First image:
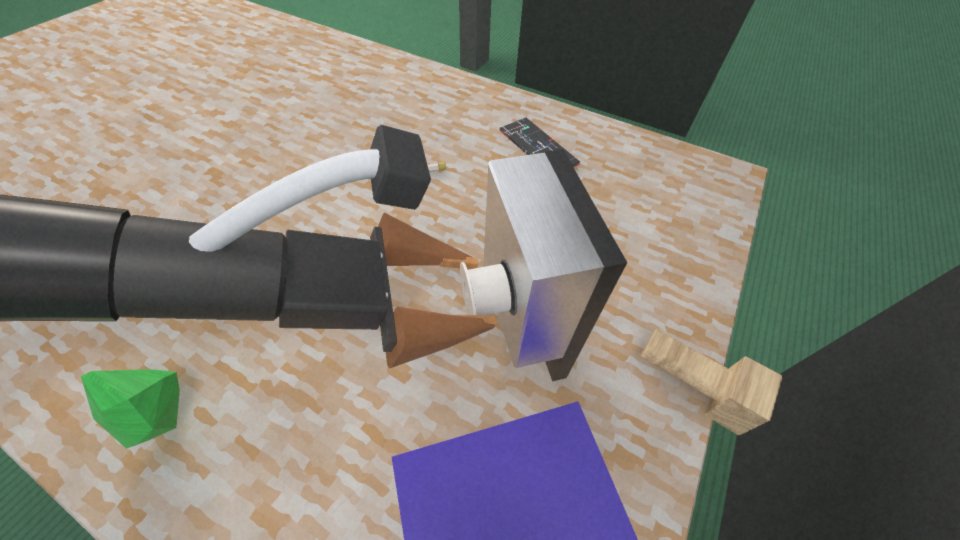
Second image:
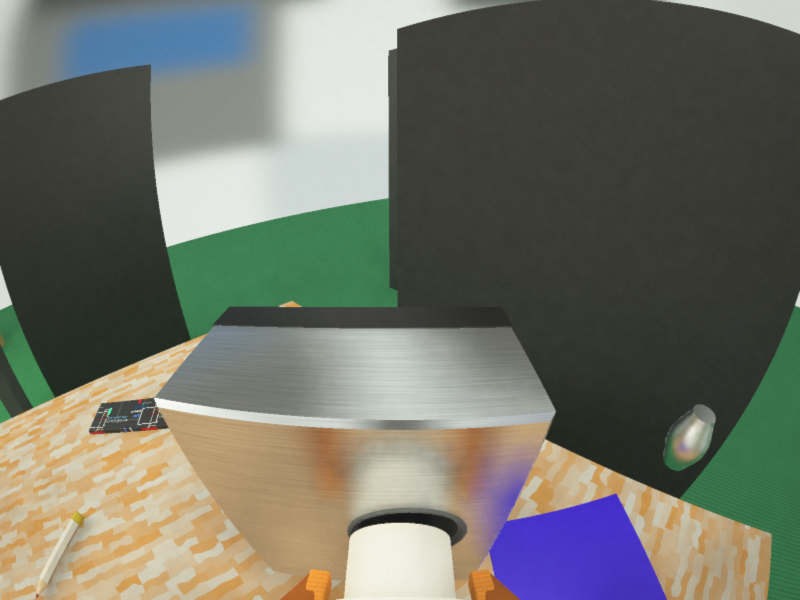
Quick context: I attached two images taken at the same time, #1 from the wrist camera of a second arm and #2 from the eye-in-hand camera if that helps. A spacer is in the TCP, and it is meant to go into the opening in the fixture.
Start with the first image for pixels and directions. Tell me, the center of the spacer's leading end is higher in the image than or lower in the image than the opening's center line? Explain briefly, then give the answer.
Leading end at (504, 287), opening at (507, 287)
Gap along the axis ≈ 1.6 mm
Pushed straight in, it lands at (506, 286)
Its miss has a component of 1.0 px up in the image
Scale that way ≈ 1.25 px/mm
Offset = 1.0 / 1.25 = 0.8 mm
Answer: Higher
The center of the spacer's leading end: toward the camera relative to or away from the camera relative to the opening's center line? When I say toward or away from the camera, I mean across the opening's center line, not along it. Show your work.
The first image: leading end at (504, 287), opening at (507, 287)
The second image: leading end at (400, 543), opening at (407, 536)
Let g be the gap along the axis, d the offset away from the first image's camera, and s the offset downward in the first image
s ≈ -0.8 mm
In the first image it looks 2.3 mm out along the axis: 0.98 g + 0.21 d = 2.3
In the second image it looks -2.8 mm across the axis (right is positive): -0.54 d + 0.84 s = -2.8
Solving: g = 1.5 mm, d = 3.9 mm
Answer: Away
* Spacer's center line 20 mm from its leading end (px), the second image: (400, 589)
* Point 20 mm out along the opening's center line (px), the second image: (407, 584)
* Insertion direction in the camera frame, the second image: [0.00, -0.43, 0.90]
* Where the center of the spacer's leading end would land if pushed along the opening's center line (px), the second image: (400, 539)
